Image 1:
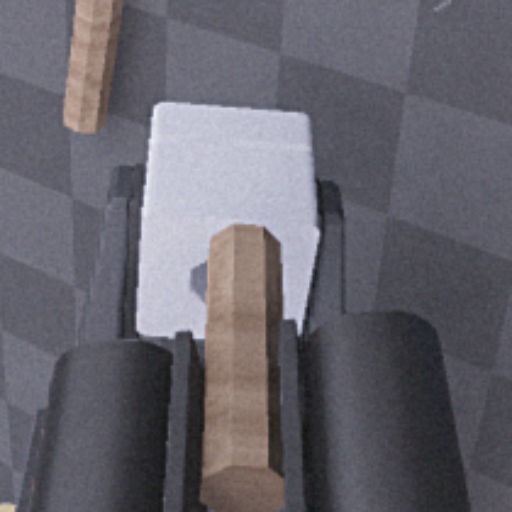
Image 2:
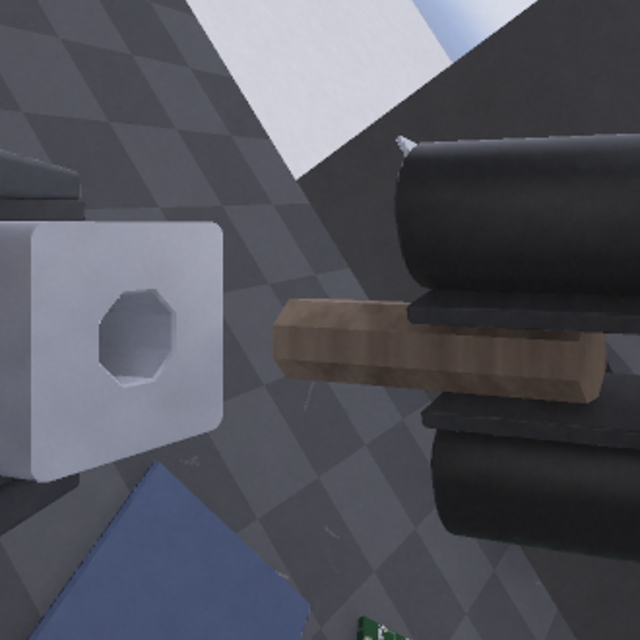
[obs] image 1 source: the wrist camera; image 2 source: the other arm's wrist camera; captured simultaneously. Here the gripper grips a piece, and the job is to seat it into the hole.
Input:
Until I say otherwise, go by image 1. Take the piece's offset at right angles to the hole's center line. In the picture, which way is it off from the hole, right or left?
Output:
right

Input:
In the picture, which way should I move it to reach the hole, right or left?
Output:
left

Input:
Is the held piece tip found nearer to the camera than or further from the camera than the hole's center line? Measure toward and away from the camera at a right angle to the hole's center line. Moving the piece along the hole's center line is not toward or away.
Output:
Nearer

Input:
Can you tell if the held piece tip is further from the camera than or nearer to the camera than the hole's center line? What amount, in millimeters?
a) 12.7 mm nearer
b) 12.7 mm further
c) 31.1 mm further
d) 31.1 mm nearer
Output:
a
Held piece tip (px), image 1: [244, 250]
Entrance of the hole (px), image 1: [224, 282]
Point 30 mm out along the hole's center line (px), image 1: [220, 486]
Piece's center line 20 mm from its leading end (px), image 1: [244, 390]
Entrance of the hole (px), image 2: [139, 337]
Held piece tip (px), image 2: [298, 337]
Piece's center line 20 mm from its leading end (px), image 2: [473, 348]
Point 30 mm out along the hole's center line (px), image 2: [427, 356]
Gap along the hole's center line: 7.7 mm
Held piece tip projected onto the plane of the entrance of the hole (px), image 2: [238, 333]
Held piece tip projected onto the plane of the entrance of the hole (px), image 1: [244, 205]

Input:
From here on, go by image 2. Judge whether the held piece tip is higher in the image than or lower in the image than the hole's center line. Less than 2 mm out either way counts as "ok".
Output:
ok
